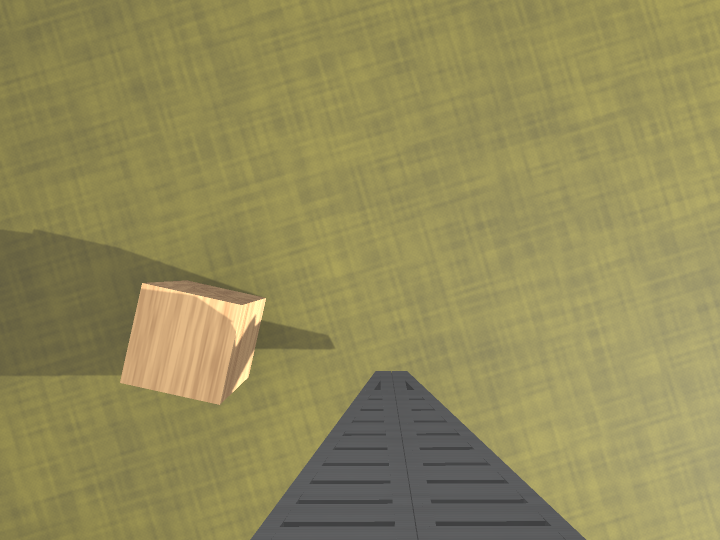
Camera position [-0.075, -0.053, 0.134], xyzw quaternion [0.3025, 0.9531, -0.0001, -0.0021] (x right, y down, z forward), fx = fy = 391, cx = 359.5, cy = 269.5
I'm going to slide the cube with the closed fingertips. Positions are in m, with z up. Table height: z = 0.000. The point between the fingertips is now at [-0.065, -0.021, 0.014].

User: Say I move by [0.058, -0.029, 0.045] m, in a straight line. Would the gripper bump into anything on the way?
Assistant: No
